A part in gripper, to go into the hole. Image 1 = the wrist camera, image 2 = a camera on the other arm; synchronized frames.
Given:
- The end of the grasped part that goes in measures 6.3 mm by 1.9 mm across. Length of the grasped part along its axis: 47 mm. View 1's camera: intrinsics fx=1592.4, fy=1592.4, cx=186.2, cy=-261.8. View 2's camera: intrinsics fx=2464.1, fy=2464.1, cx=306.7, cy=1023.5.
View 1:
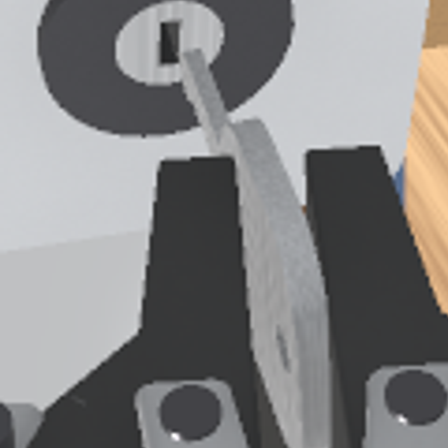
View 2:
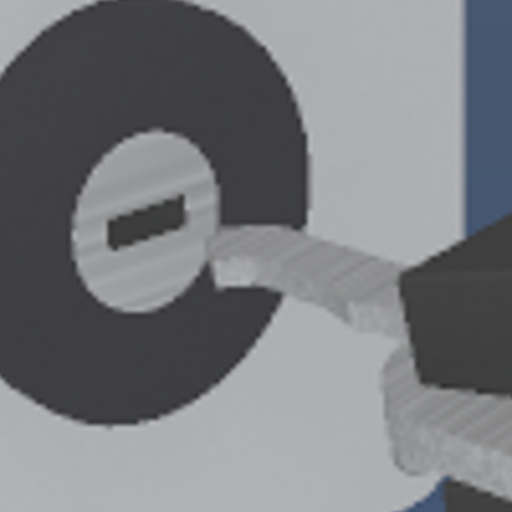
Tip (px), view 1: x=187, y=58
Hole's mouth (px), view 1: x=169, y=43
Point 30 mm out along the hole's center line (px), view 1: x=237, y=258
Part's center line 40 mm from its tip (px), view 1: x=293, y=329
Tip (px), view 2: x=216, y=246
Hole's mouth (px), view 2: x=146, y=223
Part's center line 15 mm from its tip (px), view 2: x=379, y=300
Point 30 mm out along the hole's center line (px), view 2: x=429, y=357
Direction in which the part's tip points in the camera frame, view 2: [-0.73, -0.41, 0.55]
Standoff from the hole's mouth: 5.0 mm
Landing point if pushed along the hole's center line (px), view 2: x=173, y=226
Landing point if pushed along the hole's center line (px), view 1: x=177, y=27
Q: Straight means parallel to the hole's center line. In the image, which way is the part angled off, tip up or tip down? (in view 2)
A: Tip down
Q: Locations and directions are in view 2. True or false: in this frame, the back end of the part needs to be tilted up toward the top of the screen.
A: False
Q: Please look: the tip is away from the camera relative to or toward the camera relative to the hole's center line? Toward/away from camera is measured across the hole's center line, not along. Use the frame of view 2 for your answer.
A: Away
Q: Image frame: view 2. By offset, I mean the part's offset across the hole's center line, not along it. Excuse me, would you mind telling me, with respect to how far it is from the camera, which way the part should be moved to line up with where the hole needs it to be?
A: Nearer the camera
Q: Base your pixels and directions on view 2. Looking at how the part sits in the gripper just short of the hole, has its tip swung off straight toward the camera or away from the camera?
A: Its tip has swung 6.8° toward the camera.
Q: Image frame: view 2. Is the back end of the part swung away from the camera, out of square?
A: Yes
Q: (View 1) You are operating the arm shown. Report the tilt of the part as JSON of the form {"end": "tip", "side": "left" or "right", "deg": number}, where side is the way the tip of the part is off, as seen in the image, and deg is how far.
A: {"end": "tip", "side": "left", "deg": 2.0}
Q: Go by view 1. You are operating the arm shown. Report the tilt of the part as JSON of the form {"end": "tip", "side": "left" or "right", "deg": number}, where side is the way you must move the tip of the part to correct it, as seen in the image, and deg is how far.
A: {"end": "tip", "side": "right", "deg": 2.0}
